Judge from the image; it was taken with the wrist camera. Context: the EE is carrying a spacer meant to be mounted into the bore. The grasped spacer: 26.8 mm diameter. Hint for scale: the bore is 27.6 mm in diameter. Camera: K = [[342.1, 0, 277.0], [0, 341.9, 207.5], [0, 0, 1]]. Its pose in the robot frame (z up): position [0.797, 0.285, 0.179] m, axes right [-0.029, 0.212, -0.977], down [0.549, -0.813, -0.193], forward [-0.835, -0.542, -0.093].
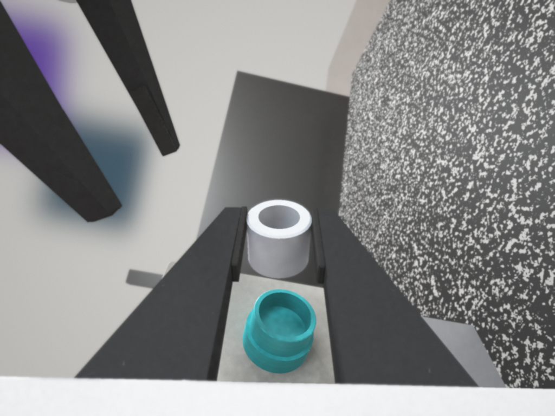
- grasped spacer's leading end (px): [278, 256]
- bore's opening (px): [285, 313]
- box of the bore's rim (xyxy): [258, 292, 311, 336]
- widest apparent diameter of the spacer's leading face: 60 px
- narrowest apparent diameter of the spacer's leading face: 40 px
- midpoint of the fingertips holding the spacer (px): [279, 215]
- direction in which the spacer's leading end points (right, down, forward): [-0.01, 0.83, 0.55]
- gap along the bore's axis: 37.4 mm
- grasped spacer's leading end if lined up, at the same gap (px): [304, 259]
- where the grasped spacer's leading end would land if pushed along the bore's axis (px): [262, 311]
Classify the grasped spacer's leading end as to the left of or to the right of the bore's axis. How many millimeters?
left, 11.3 mm
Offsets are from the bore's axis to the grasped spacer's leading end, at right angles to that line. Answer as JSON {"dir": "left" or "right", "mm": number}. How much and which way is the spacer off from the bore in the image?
{"dir": "left", "mm": 11.3}
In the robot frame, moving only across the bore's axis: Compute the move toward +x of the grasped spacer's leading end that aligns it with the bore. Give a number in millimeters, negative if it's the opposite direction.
-1.1
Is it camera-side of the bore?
Yes.
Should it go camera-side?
No.
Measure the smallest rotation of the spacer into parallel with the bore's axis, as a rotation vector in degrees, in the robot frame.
[-11, 0, 0]
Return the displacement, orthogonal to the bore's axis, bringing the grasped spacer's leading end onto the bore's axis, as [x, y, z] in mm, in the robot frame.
[-1.1, 0.0, -11.8]
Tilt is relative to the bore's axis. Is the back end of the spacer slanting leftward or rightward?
It slants leftward.
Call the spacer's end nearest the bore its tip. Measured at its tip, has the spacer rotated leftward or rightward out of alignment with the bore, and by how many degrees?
Rightward, 11°
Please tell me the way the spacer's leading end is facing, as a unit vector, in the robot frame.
[0.00, -0.98, -0.20]
